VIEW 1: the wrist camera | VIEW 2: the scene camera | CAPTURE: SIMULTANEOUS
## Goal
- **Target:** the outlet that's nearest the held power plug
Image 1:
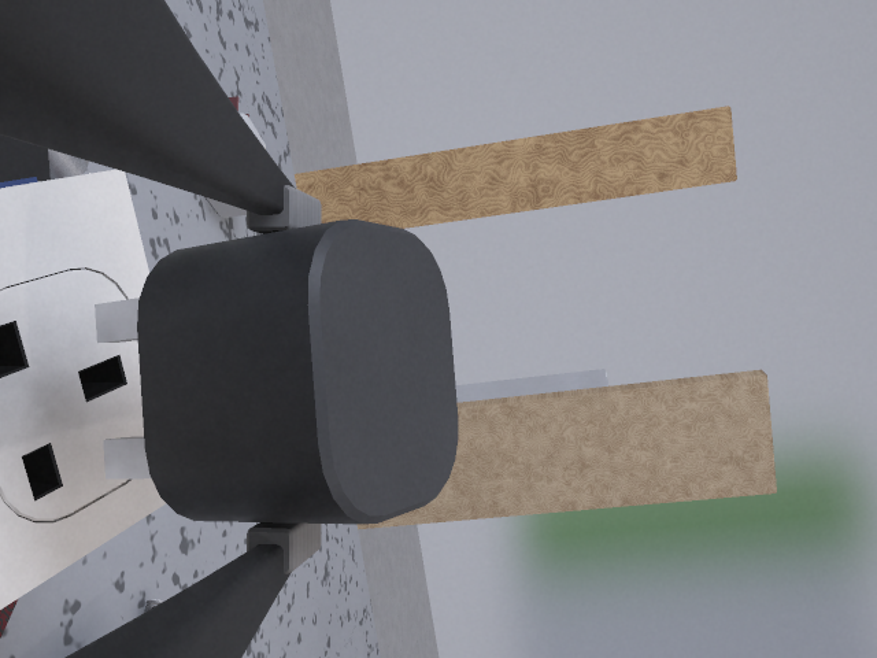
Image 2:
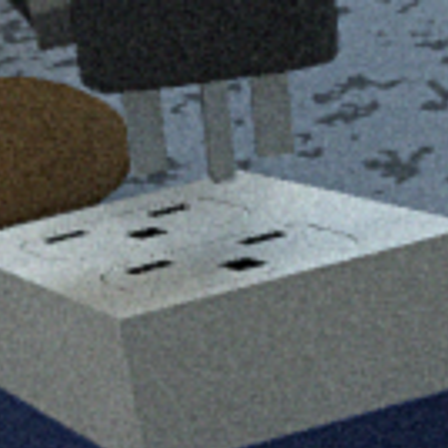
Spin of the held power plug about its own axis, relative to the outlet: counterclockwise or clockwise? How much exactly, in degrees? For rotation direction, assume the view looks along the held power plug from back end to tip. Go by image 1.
17° clockwise

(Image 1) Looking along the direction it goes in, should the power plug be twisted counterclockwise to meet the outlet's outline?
Yes.

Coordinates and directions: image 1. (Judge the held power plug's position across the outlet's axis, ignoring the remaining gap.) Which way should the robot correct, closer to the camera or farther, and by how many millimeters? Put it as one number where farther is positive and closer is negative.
-4.2 mm
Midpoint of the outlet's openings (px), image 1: (70, 392)
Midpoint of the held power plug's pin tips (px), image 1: (152, 387)
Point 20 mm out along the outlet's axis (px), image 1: (152, 392)
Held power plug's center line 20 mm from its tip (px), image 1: (240, 380)
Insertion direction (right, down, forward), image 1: [-0.88, 0.03, 0.47]
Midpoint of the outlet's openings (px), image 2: (226, 258)
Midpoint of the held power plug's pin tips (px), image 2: (218, 172)
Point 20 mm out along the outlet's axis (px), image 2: (207, 143)
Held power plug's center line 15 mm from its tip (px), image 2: (209, 81)
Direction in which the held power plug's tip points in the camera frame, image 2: [0.12, 0.91, 0.40]
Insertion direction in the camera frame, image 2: [0.18, 0.90, 0.40]
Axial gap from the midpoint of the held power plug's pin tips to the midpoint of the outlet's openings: 15.4 mm
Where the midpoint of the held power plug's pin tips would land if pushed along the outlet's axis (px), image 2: (232, 262)
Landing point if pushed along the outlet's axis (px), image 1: (90, 387)

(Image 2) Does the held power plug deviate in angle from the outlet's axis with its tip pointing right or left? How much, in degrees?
4° left
